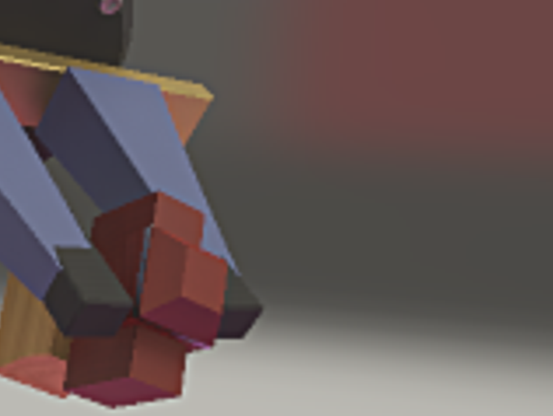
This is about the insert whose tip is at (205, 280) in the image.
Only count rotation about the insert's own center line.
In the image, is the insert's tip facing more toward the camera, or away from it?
toward

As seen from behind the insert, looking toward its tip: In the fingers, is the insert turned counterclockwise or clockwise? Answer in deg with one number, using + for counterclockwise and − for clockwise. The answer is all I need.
+19

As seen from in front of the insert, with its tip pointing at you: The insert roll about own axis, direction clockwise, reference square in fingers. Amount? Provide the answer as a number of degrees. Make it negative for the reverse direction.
+19

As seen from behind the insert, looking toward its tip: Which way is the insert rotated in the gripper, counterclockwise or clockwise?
counterclockwise

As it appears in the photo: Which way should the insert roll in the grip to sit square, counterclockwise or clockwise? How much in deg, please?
counterclockwise, 19 degrees
